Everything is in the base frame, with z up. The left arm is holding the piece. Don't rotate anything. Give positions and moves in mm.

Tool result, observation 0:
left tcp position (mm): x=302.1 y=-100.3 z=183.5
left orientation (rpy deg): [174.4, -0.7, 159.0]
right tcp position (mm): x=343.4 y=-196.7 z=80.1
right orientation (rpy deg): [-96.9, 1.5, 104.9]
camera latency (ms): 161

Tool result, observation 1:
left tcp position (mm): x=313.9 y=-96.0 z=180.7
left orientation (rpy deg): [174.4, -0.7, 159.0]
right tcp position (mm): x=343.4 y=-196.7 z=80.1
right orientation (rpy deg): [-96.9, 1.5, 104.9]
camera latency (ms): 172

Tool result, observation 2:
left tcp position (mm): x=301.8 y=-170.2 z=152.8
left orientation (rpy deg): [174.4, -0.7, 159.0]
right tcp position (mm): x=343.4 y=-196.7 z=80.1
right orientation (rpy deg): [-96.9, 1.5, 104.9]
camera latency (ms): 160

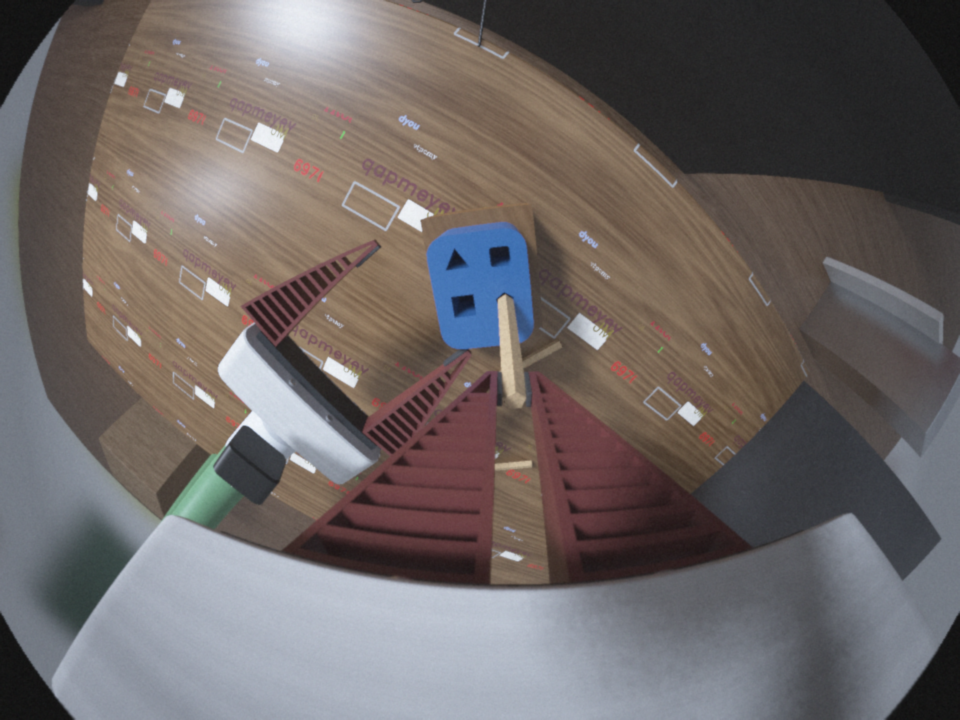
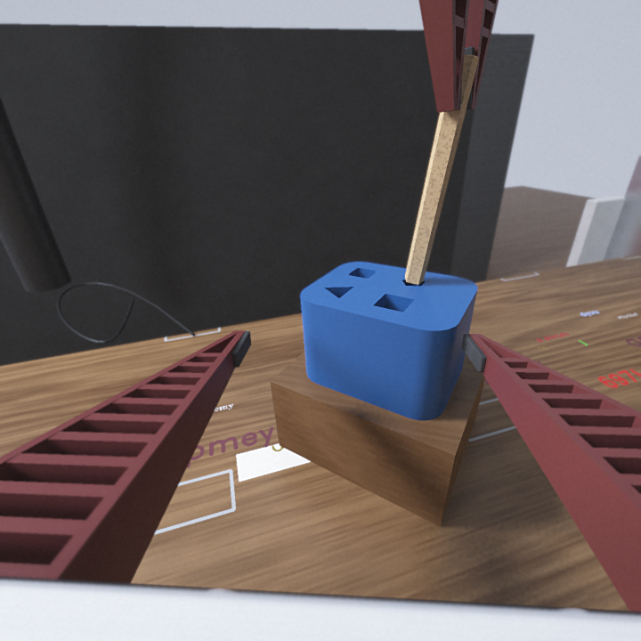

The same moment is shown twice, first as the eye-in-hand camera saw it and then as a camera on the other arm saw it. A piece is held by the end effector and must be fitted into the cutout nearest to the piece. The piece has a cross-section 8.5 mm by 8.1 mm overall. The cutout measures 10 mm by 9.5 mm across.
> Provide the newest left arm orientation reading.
[174.4, -0.7, 159.0]
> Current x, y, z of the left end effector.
x=301.8 y=-170.2 z=152.8
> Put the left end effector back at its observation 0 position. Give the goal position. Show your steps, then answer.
Now at x=301.8 y=-170.2 z=152.8
Move by x=0.3 y=69.9 z=30.7
x: 301.8 + 0.3 = 302.1
y: -170.2 + 69.9 = -100.3
z: 152.8 + 30.7 = 183.5
Answer: x=302.1 y=-100.3 z=183.5
